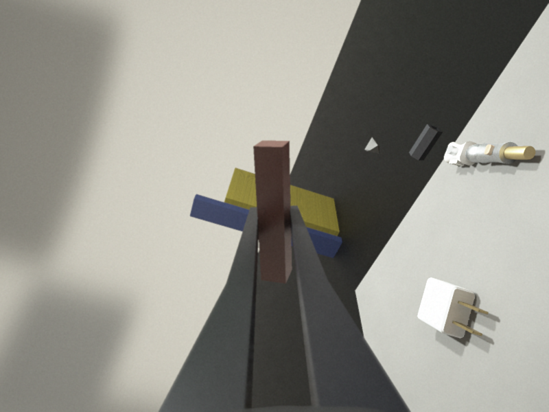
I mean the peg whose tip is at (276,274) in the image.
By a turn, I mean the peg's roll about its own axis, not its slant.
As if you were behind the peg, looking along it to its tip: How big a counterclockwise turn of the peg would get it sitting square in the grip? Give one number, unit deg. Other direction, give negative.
17.0
